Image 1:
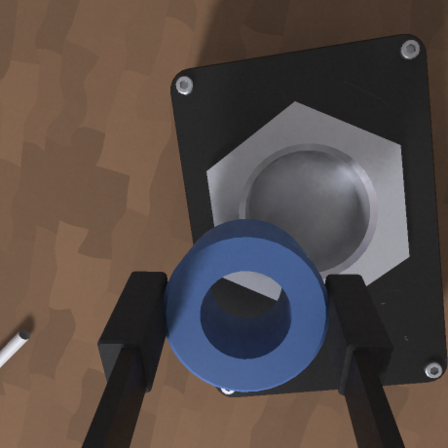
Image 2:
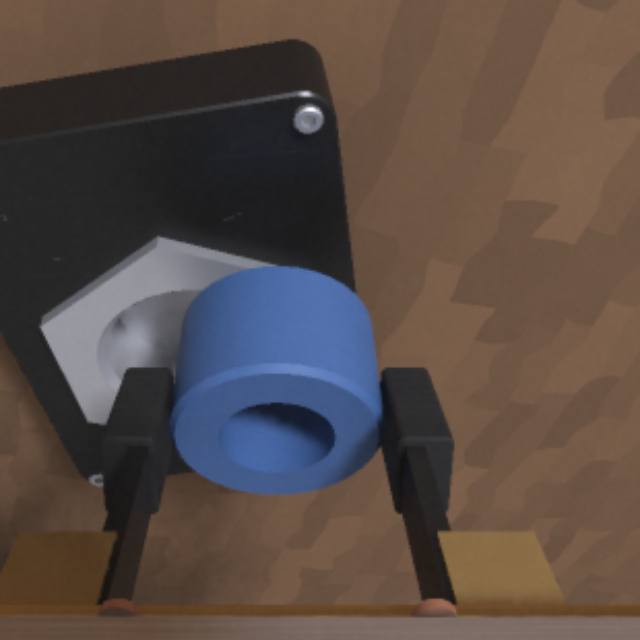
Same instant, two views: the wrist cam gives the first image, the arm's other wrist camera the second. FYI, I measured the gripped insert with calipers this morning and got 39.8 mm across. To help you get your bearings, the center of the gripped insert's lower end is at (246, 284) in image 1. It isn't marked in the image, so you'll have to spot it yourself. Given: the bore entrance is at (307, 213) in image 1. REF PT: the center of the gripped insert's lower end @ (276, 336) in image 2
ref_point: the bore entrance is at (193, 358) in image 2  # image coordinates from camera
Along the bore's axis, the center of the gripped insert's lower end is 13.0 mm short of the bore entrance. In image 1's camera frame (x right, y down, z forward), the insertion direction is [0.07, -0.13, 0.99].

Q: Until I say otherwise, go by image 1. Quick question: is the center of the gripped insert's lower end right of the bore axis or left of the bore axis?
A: left
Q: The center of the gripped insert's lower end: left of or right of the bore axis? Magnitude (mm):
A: left, 19.1 mm
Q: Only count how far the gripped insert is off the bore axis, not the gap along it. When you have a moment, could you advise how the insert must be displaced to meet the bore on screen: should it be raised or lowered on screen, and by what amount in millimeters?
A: Raised, 20.2 mm
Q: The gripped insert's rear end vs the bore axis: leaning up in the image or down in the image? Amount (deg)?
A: 0°
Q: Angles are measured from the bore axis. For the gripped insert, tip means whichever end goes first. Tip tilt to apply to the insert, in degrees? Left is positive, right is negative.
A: -4°
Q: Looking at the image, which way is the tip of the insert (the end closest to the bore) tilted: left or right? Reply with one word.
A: left
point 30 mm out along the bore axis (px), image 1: (318, 226)
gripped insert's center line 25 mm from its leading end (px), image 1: (245, 315)
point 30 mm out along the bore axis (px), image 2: (192, 469)
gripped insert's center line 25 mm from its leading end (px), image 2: (276, 438)
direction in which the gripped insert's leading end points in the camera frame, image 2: [0.00, -0.64, 0.77]
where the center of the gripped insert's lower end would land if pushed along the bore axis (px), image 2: (272, 292)
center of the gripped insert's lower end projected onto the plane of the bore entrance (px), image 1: (249, 272)
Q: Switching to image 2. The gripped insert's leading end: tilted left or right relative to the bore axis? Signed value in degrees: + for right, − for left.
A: 4
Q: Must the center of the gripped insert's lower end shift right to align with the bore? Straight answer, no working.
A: no
